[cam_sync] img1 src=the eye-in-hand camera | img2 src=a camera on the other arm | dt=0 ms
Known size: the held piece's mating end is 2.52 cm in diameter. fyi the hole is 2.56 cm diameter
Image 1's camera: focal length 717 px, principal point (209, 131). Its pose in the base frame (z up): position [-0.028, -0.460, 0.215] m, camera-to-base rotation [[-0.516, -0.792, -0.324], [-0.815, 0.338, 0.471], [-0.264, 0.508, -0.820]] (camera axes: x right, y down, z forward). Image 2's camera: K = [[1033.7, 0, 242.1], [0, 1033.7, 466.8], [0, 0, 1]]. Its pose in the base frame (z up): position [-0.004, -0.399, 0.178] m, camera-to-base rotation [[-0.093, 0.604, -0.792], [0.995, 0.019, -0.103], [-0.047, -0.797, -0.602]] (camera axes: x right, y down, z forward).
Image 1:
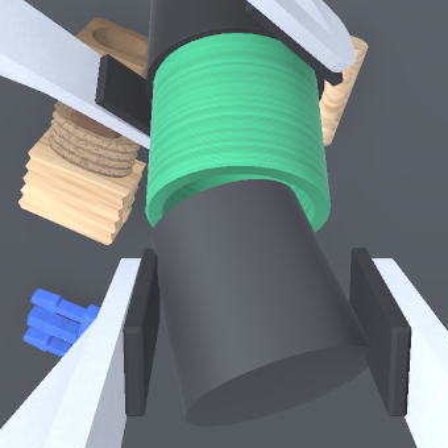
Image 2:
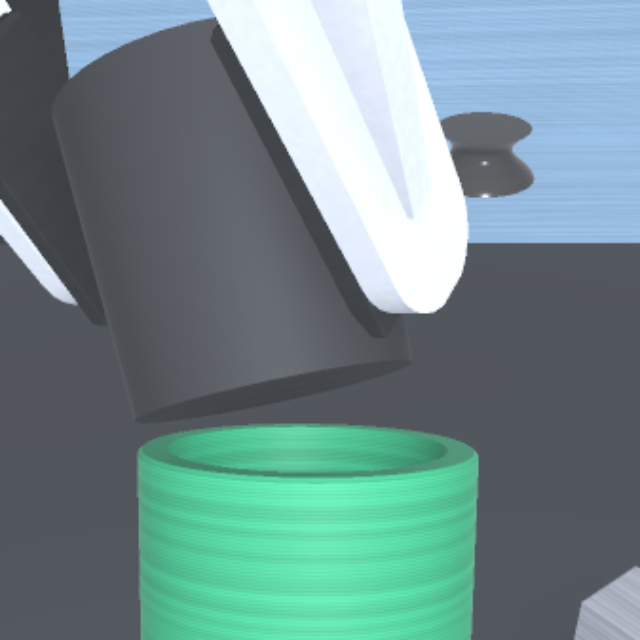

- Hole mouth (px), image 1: (237, 214)
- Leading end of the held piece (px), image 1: (224, 222)
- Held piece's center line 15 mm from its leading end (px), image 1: (255, 312)
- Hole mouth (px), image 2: (306, 446)
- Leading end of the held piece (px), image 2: (273, 393)
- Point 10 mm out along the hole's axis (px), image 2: (307, 336)
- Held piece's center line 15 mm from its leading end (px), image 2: (236, 218)
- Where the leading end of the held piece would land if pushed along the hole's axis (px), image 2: (272, 460)
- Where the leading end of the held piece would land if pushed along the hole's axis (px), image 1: (224, 190)
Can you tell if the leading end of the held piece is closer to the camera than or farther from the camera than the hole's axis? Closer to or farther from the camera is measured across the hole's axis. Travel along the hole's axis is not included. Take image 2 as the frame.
Closer
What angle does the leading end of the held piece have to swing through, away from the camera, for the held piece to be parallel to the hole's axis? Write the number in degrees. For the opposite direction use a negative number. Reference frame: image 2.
+11
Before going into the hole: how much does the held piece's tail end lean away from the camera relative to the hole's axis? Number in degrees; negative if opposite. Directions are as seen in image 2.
+11
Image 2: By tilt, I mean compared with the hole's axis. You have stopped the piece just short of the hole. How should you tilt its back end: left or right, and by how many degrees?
Right, 12°
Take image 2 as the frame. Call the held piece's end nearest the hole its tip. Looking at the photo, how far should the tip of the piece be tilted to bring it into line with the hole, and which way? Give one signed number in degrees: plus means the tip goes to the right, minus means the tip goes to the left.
-12°
